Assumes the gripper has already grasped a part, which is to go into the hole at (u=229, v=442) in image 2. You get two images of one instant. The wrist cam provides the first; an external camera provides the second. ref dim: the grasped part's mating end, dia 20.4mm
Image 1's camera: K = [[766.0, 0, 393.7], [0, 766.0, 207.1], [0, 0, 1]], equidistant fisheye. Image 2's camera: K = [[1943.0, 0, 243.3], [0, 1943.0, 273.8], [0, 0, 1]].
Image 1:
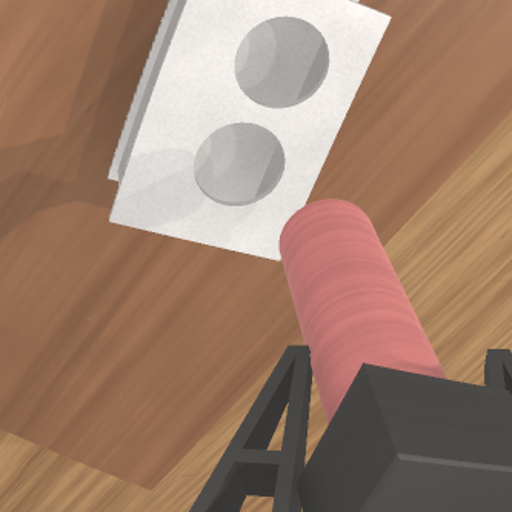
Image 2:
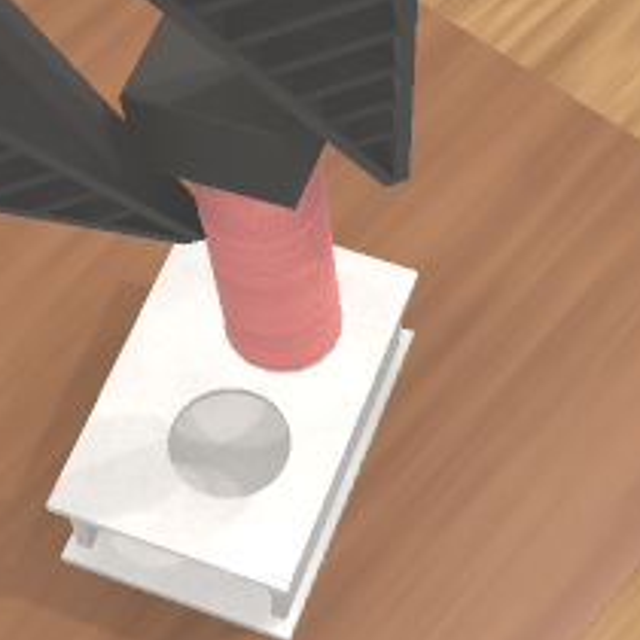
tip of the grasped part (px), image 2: x=283, y=320
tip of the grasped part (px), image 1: x=326, y=241
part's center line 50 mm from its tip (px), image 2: x=253, y=153
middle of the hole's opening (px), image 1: x=239, y=165

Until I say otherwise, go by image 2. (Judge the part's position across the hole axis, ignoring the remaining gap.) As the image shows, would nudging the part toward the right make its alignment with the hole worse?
Yes
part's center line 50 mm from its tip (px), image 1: x=388, y=403
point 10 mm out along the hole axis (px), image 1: x=246, y=183
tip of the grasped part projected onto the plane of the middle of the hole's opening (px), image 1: x=283, y=154
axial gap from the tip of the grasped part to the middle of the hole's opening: 43.0 mm

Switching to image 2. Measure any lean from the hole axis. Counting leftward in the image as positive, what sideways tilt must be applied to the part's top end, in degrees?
-4°

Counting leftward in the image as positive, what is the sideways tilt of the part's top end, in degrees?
4°
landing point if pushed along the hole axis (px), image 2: x=288, y=432

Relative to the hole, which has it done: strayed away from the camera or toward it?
away

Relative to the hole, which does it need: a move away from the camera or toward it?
toward
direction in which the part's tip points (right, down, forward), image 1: [-0.27, -0.48, 0.83]
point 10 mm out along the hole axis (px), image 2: x=226, y=418

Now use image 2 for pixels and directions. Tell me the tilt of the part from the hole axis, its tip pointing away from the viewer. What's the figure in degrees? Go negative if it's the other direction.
-1

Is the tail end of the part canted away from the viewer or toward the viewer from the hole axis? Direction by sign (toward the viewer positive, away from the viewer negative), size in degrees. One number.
-1

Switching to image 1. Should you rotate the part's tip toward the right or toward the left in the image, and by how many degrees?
Toward the left, 4°

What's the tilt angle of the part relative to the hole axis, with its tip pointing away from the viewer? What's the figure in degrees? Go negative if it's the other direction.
2
